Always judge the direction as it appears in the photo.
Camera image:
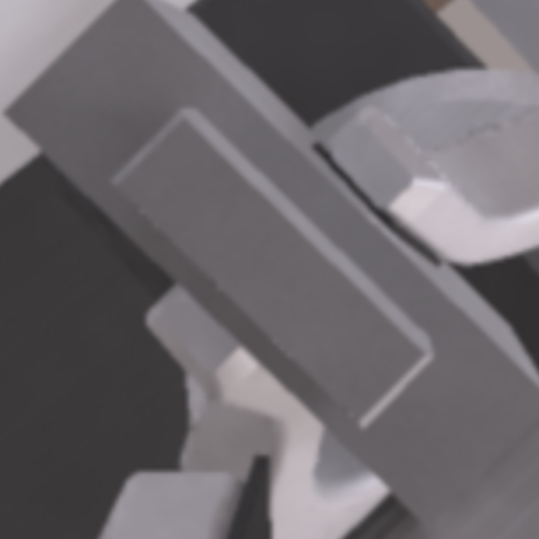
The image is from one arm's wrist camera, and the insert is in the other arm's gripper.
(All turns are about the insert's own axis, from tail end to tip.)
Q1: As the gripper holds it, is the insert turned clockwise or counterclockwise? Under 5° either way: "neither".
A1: neither

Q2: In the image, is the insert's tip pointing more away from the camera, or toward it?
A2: Toward

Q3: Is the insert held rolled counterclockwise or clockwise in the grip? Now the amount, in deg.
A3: 2° counterclockwise
